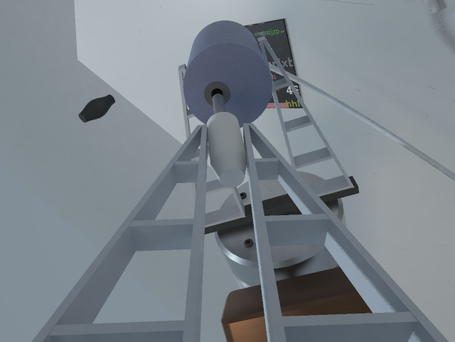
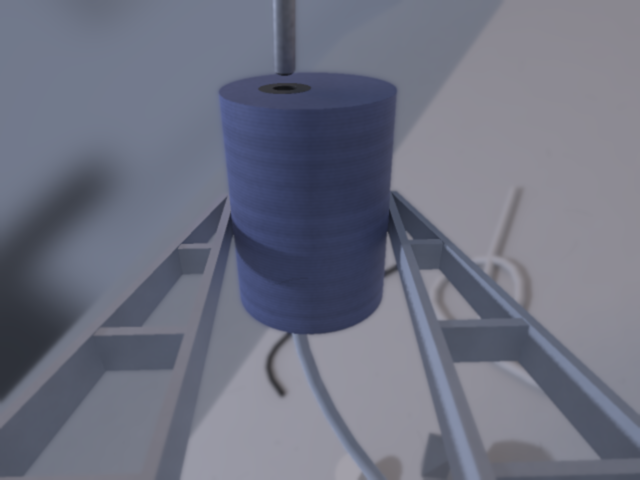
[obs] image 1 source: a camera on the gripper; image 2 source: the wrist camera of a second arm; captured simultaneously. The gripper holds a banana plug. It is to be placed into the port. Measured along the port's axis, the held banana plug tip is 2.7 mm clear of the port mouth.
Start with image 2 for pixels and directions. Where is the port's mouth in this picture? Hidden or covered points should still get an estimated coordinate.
(284,88)
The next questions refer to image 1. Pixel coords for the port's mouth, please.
(217,94)
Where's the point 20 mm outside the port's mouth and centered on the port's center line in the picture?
(217,117)
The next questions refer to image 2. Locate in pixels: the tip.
(284,73)
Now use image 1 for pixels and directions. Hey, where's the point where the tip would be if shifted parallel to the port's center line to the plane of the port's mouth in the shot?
(217,95)
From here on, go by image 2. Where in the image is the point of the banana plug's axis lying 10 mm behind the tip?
(283,11)
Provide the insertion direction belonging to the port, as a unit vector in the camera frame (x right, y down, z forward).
[0.01, 0.87, 0.48]
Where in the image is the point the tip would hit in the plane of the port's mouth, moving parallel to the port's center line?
(285,88)
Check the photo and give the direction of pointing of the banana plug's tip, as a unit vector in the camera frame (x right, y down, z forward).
[-0.03, 0.79, 0.61]
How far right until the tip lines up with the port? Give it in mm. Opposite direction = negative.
0
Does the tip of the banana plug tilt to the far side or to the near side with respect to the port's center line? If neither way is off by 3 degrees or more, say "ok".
Far side
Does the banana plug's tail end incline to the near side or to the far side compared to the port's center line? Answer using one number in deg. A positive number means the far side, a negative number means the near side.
-9
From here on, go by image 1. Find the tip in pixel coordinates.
(217,98)
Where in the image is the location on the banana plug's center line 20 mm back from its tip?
(223,129)
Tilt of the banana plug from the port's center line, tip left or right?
Left
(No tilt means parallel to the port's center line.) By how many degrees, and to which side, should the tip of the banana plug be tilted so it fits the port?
5° to the right
